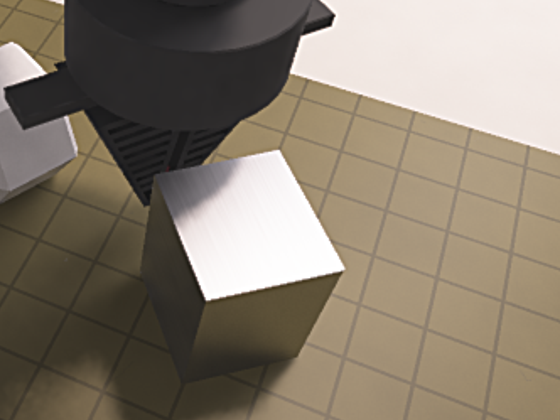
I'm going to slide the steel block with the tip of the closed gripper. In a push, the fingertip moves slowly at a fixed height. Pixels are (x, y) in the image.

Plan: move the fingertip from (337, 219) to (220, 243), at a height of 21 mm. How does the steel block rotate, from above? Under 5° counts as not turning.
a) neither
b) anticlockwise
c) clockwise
b

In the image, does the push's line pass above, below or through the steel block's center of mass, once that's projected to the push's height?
Above it

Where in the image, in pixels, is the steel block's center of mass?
(229, 270)

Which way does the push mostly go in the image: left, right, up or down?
left
